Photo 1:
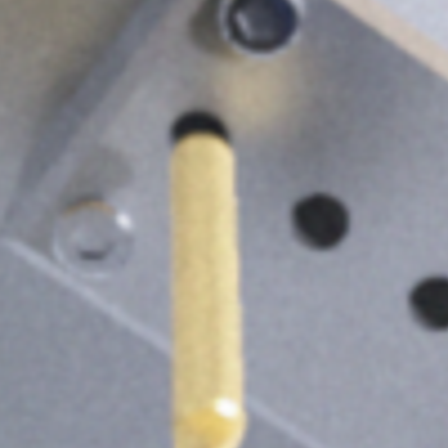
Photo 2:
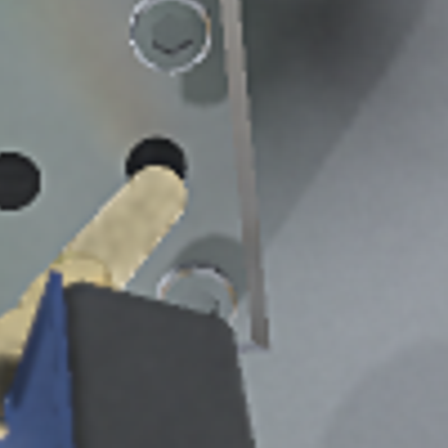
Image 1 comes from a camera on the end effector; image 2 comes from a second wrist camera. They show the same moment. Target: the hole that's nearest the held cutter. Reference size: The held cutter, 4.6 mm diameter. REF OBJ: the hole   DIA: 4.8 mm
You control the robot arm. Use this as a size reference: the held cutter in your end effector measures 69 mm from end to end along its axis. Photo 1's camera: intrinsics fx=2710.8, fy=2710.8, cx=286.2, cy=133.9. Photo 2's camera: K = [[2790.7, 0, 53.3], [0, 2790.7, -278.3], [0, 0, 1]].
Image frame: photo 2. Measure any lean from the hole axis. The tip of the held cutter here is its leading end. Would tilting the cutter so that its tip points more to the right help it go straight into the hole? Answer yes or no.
no
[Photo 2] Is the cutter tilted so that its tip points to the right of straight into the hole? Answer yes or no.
yes
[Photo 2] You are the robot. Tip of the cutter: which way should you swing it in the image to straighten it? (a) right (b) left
b
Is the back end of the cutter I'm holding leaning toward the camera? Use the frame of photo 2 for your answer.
Yes.
